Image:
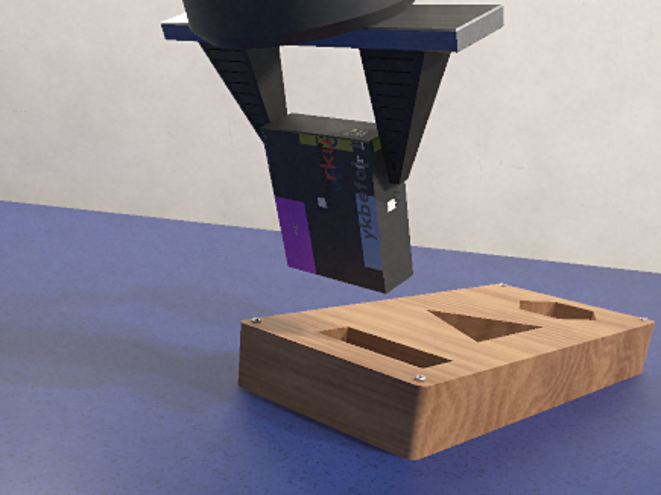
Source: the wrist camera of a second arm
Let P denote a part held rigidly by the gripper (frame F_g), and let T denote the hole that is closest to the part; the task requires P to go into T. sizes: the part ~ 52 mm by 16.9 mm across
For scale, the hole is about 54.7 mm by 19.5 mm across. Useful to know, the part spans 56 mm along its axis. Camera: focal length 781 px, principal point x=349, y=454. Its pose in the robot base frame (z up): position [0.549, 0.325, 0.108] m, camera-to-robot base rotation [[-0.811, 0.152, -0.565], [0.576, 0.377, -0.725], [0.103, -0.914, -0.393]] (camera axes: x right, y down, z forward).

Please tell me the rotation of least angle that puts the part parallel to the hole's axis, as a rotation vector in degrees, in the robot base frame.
[5, -20, 0]
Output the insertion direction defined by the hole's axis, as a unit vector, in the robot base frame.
[0.00, 0.00, -1.00]
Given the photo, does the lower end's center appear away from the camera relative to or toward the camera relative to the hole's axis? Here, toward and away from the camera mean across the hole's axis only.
away
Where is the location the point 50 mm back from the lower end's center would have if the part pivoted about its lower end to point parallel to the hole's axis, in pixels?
x=362, y=137
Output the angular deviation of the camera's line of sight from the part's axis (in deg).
64 deg
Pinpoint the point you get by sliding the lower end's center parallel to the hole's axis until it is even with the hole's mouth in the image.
x=342, y=331
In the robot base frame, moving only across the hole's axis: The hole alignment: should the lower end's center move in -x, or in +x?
-x
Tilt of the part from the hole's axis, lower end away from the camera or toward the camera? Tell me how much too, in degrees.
away, 17 deg
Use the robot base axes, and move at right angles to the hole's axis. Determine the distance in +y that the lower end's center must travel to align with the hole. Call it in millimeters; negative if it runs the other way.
+23.2
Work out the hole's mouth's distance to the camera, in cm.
30.9 cm
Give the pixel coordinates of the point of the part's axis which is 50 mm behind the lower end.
x=330, y=144
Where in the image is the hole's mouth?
x=382, y=346
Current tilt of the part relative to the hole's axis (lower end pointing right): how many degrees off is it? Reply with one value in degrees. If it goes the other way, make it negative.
+12
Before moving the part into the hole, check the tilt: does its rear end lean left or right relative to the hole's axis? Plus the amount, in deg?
left, 12 deg
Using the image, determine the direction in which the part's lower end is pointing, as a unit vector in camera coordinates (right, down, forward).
[0.13, 0.77, 0.63]
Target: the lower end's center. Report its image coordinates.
x=348, y=271
